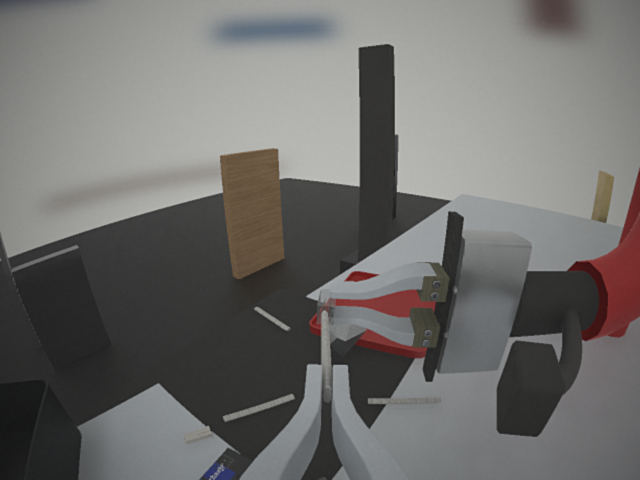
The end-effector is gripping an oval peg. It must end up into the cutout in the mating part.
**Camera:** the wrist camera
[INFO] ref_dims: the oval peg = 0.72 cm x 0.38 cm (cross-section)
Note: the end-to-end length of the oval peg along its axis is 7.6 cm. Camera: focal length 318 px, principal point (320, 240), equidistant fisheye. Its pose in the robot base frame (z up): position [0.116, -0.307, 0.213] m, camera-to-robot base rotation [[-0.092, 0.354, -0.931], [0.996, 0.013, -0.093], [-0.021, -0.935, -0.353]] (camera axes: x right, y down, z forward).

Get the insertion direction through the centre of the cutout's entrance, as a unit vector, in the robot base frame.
[-1.00, 0.00, -0.07]
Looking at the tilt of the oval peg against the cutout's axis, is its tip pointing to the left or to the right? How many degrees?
Left, 4°
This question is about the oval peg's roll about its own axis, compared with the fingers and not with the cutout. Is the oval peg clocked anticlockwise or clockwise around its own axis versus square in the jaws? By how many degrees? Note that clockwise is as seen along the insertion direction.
0°
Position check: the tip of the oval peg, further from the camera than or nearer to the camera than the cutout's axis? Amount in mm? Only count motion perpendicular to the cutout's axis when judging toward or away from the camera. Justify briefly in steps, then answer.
Tip at (324, 315), cutout at (325, 315)
Gap along the axis ≈ 19.4 mm
Pushed straight in, it lands at (327, 299)
Its miss has a component of 15.5 px nearer to the camera
Scale that way ≈ 1.39 px/mm
Offset = 15.5 / 1.39 = 11.2 mm
=> Nearer, 11.2 mm
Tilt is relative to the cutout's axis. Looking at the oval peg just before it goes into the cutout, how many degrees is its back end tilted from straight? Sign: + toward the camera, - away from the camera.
+10°
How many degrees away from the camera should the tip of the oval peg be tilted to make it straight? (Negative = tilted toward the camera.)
-10°
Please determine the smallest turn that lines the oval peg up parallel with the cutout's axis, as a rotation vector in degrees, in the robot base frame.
[0, 9, -5]
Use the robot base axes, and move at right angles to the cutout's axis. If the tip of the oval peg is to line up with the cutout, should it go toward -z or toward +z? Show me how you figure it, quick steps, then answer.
Move to the right ≈ 0.4 mm, along [0.01, 0.99, -0.14]
Move further from the camera ≈ 11.1 mm, along [0.06, -0.14, -0.99]
z: 0.4 × -0.14 + 11.1 × -0.99 = -11.0 mm
=> -z
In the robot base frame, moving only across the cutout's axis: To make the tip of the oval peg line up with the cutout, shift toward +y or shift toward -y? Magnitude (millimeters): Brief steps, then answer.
Move to the right ≈ 0.4 mm, along [0.01, 0.99, -0.14]
Move further from the camera ≈ 11.1 mm, along [0.06, -0.14, -0.99]
y: 0.4 × 0.99 + 11.1 × -0.14 = -1.2 mm
=> -y, 1.2 mm
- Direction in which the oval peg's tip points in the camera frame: [0.00, -0.13, 0.99]
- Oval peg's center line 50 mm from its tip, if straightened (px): (315, 374)
